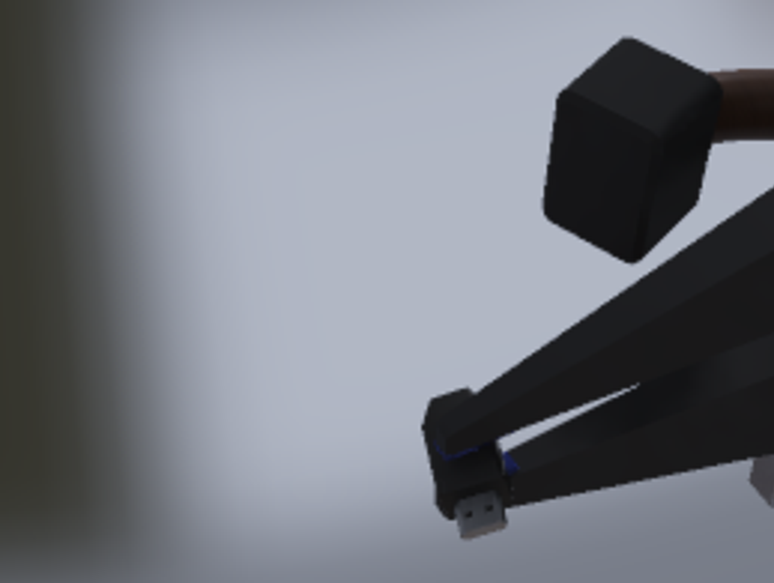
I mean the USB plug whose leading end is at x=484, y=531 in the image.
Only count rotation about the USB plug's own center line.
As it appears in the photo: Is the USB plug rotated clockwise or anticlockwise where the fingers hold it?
anticlockwise
